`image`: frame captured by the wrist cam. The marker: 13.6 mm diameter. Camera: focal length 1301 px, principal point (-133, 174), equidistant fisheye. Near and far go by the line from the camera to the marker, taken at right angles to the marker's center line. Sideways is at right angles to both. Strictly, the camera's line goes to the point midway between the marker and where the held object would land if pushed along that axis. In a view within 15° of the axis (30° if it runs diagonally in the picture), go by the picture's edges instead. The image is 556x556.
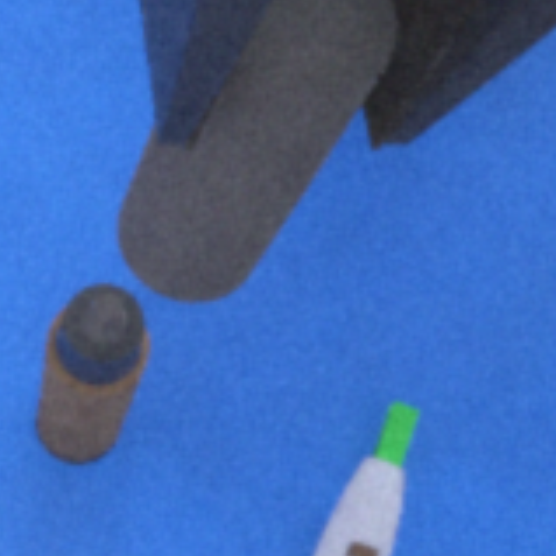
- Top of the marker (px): (108, 306)
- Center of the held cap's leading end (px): (188, 235)
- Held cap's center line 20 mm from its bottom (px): (229, 157)
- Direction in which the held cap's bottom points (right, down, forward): [0.00, 0.46, 0.89]
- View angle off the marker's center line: 19°
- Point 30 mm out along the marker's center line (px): (127, 228)
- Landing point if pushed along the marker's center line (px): (159, 313)
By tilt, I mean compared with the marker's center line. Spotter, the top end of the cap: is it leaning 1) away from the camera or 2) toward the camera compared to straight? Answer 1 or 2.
1
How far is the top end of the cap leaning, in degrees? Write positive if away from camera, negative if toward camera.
+5°
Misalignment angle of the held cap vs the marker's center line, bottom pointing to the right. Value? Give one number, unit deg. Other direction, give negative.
-4
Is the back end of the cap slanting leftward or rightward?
It slants rightward.
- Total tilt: 7°
